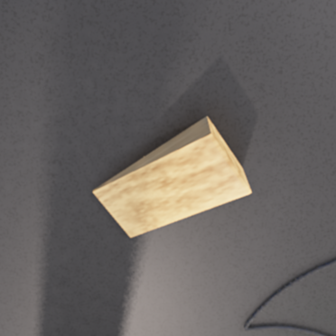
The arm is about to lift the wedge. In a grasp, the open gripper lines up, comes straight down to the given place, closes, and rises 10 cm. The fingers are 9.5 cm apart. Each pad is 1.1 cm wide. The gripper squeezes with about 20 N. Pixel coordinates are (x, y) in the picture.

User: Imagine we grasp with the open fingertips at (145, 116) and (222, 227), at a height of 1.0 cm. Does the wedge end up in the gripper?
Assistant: Yes.
